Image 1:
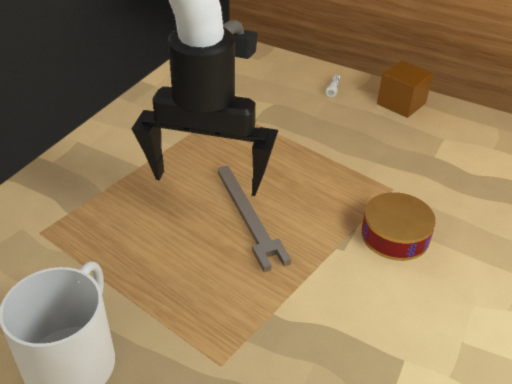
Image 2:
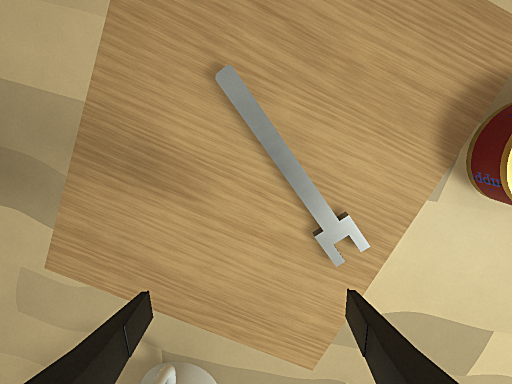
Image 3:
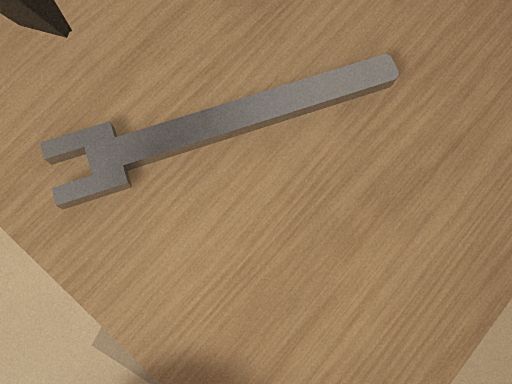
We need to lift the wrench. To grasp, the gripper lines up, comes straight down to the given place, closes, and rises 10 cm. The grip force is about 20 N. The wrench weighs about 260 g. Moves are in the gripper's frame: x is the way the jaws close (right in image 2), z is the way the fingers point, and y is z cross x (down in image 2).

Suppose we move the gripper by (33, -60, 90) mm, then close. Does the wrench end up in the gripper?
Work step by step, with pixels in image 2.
Open fingertips: (226, 168) and (354, 165)
Their height above the table: 5 mm
Way in: clear.
The fingers overlap it by 5 mm from their tips.
Width at the pads: 30 mm
Once gripped, the pads press on it head-on.
Weight: about 260 g
Center of mass: (298, 179), 13 mm horizontally from the middle of where it's gripped
The pads can hold that.
Answer: Yes
